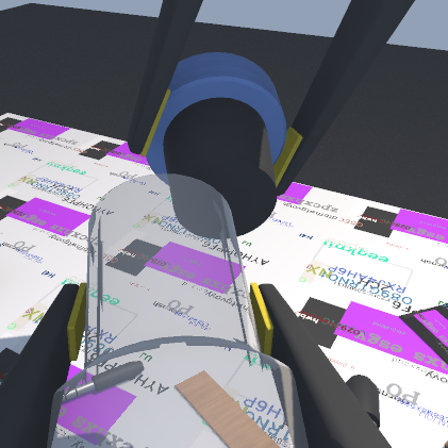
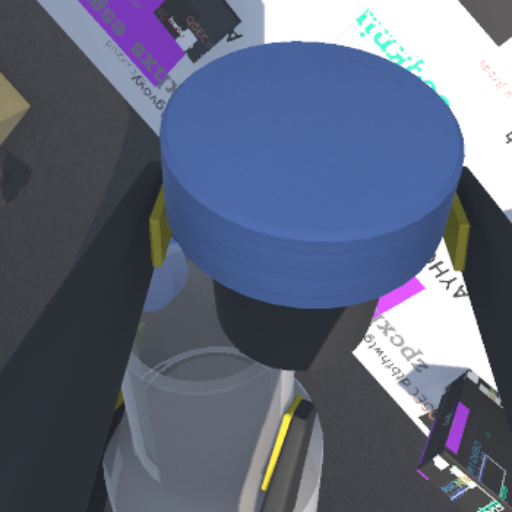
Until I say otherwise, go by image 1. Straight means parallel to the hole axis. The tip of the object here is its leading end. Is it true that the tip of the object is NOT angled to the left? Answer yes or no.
no
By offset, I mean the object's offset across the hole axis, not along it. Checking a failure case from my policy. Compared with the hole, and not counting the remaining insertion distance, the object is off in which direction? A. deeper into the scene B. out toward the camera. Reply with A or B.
A
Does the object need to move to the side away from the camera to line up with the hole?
No
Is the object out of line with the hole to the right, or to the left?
right
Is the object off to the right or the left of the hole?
It's off to the right.
